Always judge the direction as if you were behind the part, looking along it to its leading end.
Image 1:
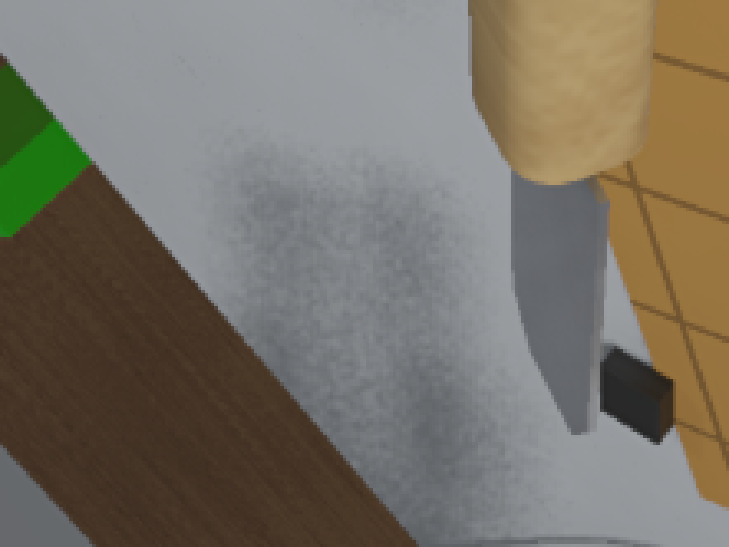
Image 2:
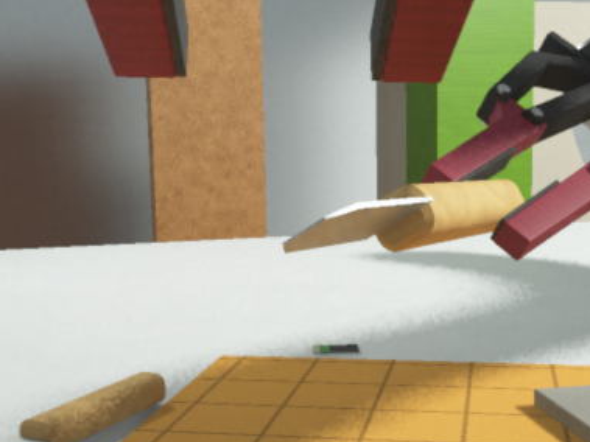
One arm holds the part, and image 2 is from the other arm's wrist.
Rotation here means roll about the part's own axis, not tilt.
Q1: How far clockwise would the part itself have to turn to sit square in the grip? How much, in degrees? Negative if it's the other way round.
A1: 24.2
